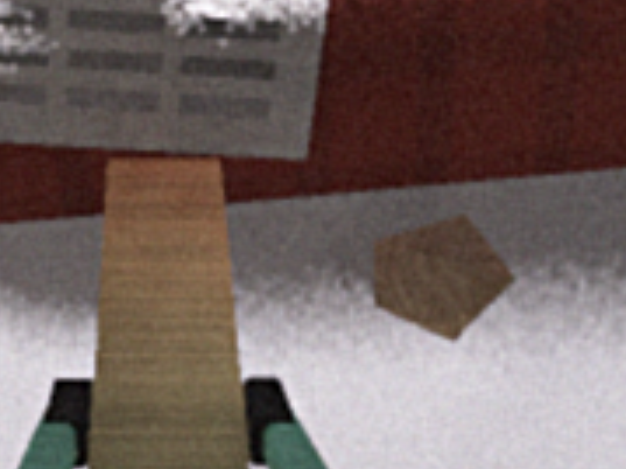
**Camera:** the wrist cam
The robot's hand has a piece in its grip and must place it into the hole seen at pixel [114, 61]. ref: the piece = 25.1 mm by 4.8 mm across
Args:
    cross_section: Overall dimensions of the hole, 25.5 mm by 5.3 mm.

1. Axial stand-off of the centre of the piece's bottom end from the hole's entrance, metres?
Hard to tell from nearly end-on: about 0.0340 to 0.0580 m. A look from the side would settle it.
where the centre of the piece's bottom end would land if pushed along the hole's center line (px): x=160, y=127
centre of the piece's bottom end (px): x=163, y=168
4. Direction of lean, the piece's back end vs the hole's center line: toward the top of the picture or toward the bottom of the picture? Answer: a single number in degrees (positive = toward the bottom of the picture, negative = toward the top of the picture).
+21
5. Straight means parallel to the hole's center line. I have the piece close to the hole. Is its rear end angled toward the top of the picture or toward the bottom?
Bottom
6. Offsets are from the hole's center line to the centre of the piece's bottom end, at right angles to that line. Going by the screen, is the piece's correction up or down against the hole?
The correction is up on the screen.
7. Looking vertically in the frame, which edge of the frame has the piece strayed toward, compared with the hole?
The bottom edge
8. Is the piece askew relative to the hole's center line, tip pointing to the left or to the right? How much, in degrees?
0°
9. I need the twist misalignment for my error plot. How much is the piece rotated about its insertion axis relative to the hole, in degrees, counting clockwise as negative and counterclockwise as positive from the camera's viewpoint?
3°
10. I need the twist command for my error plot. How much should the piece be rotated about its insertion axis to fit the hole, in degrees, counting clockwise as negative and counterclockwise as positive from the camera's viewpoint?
-3°
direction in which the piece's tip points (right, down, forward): [0.00, -0.69, 0.72]
